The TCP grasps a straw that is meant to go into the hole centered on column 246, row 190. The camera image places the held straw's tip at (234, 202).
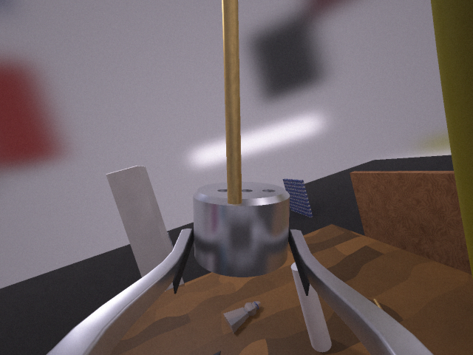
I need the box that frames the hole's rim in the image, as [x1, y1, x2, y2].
[239, 189, 252, 192]
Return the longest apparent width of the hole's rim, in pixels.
13 px
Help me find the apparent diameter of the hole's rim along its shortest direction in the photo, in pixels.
3 px
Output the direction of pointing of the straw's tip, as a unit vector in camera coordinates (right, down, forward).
[0.02, 0.99, 0.13]
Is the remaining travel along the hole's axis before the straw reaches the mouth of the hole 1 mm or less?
yes
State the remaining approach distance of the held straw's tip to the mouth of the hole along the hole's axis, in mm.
0.2 mm
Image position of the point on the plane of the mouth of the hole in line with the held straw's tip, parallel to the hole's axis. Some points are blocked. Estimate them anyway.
(234, 203)
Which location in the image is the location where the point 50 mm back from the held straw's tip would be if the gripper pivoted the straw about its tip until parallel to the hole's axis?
(234, 57)
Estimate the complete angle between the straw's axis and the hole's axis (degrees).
1°
